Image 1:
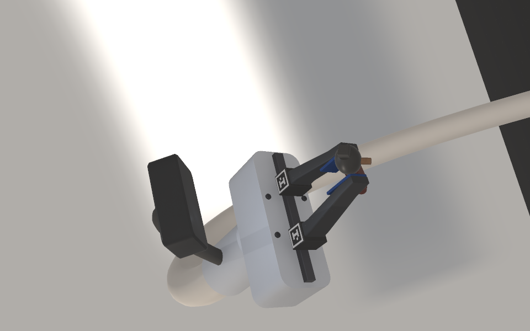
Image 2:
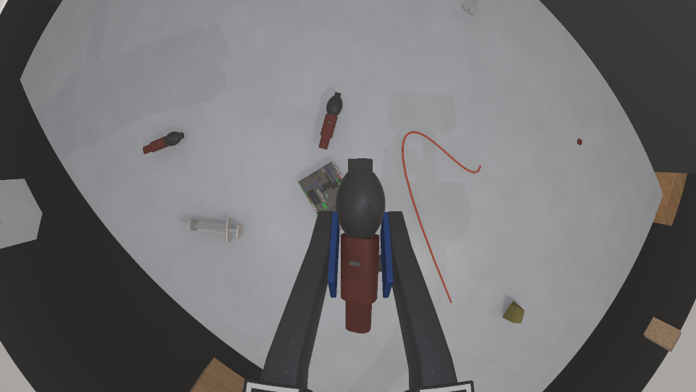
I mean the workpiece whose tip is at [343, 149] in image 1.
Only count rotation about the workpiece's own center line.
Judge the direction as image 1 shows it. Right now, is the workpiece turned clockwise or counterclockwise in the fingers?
Clockwise
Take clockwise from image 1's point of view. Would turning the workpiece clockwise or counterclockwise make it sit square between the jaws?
Counterclockwise
